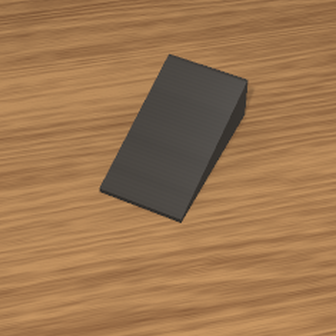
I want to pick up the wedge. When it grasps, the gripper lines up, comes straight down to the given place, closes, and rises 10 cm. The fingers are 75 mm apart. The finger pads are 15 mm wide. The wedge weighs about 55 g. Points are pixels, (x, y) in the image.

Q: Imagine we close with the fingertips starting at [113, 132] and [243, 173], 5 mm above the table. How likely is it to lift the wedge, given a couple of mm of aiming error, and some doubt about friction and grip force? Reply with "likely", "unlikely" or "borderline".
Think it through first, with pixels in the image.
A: Way in: clear.
The fingers overlap it by 12 mm from their tips.
Width at the pads: 46 mm
Once gripped, the pads press on it head-on.
Weight: about 55 g
Center of mass: [183, 126], 15 mm horizontally from the middle of where it's gripped
The pads can hold that.
Answer: likely
